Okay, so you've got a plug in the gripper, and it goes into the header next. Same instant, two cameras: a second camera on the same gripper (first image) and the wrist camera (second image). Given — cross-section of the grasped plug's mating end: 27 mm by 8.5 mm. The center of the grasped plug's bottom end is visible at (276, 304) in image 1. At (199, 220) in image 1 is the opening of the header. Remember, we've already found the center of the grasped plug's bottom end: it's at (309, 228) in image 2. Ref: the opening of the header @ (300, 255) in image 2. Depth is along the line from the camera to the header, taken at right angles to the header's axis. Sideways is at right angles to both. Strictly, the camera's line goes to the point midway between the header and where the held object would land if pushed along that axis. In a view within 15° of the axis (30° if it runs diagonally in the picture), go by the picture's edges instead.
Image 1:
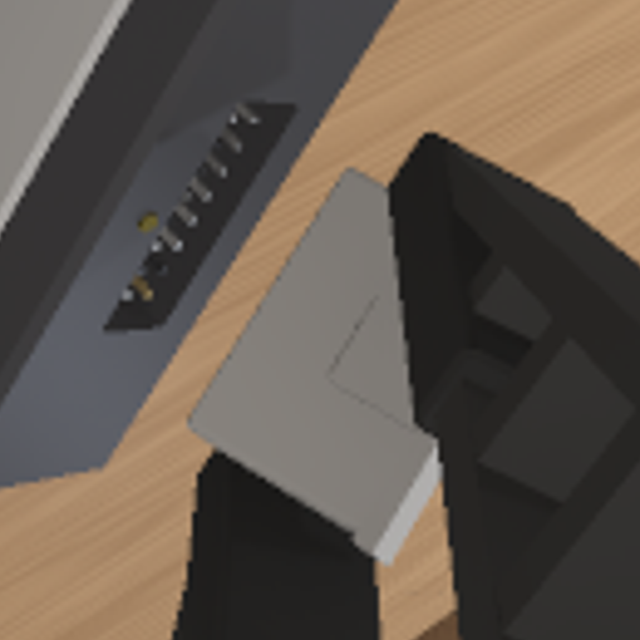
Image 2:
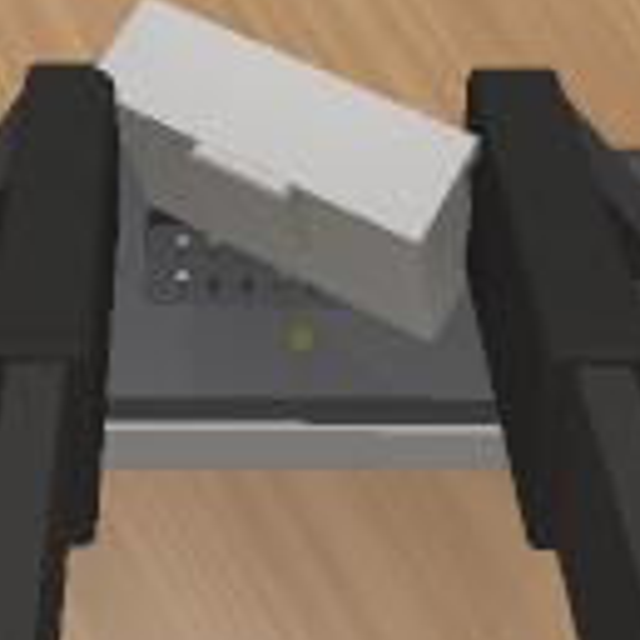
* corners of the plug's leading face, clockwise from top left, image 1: (347, 162), (362, 194), (207, 443), (182, 424)
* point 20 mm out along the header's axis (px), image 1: (335, 365)
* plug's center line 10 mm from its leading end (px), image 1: (370, 358)
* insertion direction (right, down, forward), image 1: [-0.62, -0.61, 0.49]
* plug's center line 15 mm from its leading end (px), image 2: (283, 141)
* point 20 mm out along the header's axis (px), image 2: (315, 204)
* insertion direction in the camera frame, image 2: [-0.01, 0.37, 0.93]
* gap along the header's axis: 11.8 mm
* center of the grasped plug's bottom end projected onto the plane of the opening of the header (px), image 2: (301, 257)
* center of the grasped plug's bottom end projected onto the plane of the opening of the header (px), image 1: (198, 220)
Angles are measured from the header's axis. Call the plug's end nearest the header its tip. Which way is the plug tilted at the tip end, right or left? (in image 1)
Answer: Left
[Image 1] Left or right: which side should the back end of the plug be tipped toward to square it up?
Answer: Left
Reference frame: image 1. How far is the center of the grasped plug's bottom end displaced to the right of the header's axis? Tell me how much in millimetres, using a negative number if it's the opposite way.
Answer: -0.1
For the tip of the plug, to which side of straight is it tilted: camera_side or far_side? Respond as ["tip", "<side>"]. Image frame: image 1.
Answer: ["tip", "camera_side"]
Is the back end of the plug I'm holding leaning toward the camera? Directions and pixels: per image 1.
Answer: No.
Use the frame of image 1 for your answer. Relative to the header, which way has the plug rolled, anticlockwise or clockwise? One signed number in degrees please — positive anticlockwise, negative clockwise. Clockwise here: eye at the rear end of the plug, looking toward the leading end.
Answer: -29.9
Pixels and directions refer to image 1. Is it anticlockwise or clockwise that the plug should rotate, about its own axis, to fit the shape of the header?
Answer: anticlockwise
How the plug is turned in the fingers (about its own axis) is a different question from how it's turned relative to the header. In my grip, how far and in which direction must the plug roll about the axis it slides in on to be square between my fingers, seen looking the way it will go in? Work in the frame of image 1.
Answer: 31.2° counterclockwise
